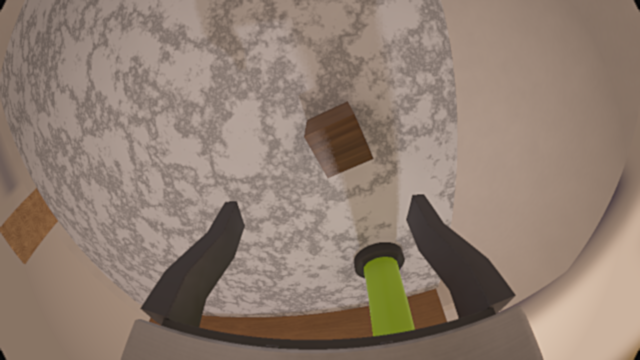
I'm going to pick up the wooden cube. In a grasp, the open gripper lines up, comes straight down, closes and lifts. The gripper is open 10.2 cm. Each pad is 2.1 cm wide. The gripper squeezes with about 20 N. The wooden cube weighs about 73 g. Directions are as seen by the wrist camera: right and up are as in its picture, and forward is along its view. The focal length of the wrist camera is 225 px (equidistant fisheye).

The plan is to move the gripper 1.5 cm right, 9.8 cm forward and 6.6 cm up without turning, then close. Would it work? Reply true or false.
true

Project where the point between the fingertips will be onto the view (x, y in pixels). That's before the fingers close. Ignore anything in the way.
(337, 134)

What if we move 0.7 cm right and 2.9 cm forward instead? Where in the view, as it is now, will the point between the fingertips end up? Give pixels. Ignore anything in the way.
(334, 206)

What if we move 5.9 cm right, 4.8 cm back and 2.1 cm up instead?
(466, 174)
